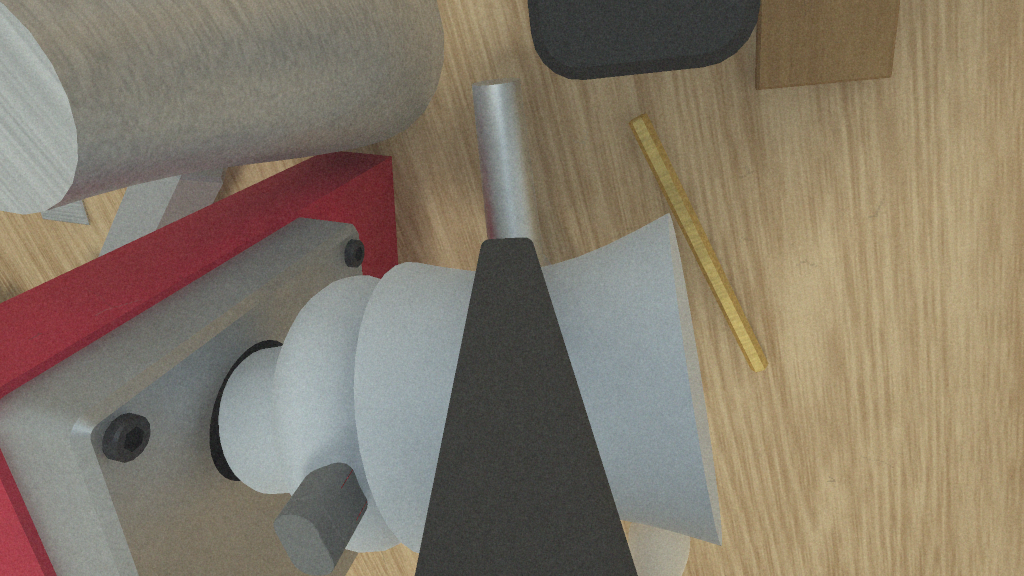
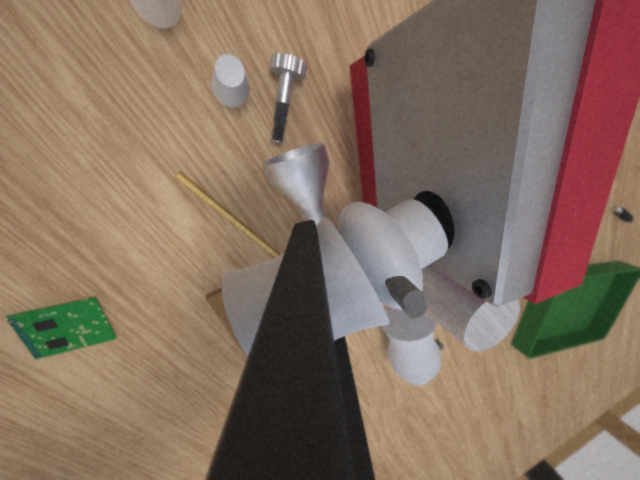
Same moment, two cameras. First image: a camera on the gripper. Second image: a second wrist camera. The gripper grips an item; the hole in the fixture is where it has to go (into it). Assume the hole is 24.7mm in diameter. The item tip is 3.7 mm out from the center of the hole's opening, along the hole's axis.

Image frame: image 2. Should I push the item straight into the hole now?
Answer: No. Swing the item's tail end 14° toward the top of the picture and 11° nearer to the camera, pivoting on its tip. Move the item 1.1 mm toward the top of the picture and 1.8 mm further from the camera. Then push it straight in.
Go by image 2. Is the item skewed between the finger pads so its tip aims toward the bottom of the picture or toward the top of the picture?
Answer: Up
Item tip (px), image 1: [269, 419]
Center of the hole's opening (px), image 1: [258, 409]
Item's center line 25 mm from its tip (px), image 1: [398, 405]
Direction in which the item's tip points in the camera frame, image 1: [-0.94, 0.16, 0.29]
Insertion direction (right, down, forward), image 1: [-0.97, -0.14, 0.22]
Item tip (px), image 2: [425, 226]
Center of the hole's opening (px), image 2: [429, 222]
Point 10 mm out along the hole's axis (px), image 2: [407, 229]
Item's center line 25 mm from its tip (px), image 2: [367, 260]
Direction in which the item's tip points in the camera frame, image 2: [0.86, -0.50, 0.03]
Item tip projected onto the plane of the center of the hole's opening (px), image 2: [433, 224]
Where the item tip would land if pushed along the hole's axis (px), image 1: [251, 415]
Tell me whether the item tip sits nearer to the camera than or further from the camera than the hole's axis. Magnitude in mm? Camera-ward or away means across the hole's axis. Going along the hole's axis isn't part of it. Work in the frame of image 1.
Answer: 1.6 mm nearer
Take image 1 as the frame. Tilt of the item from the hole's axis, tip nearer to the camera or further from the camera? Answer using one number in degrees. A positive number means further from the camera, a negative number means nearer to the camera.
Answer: 10
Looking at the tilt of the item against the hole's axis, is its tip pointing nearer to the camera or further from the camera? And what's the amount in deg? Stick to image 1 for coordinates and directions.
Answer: 10° further
